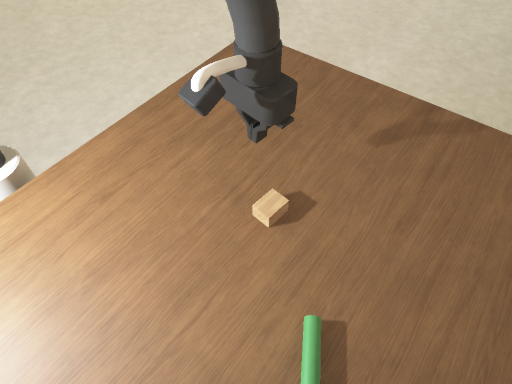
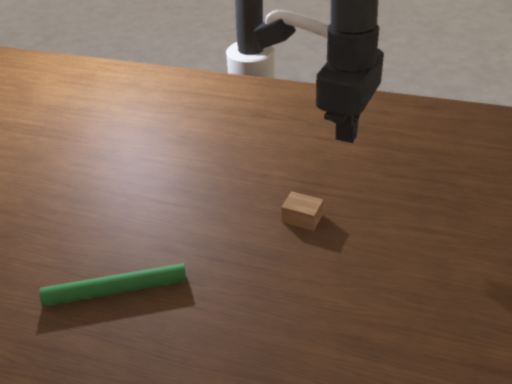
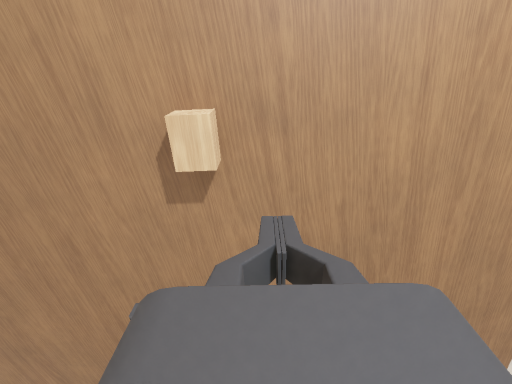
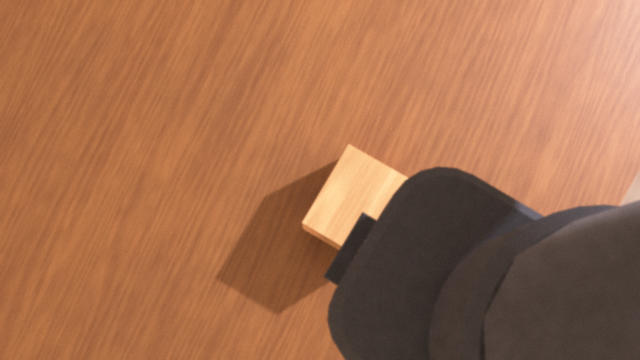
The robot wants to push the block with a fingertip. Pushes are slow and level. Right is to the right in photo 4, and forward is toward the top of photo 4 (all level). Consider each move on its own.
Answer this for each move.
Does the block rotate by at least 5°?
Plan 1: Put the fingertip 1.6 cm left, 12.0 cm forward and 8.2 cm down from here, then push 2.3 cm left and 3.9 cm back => Yes.
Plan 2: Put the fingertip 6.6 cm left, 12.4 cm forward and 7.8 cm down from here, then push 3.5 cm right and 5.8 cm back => Yes.
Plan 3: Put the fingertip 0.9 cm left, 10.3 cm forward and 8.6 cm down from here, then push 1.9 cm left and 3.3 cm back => No.
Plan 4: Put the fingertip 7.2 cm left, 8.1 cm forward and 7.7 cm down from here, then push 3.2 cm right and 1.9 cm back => No.
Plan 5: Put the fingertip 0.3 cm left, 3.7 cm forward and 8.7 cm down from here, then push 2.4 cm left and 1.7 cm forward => No.
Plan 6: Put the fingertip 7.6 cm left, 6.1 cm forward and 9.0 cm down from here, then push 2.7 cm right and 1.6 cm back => Yes.
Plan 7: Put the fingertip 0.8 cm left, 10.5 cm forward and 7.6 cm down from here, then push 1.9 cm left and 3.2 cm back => No.
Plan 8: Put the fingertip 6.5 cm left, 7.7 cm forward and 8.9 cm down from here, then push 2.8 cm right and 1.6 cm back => No.
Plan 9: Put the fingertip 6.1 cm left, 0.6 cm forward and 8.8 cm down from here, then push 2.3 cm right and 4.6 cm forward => No.
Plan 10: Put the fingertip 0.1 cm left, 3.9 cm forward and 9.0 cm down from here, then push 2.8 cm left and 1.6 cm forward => No.
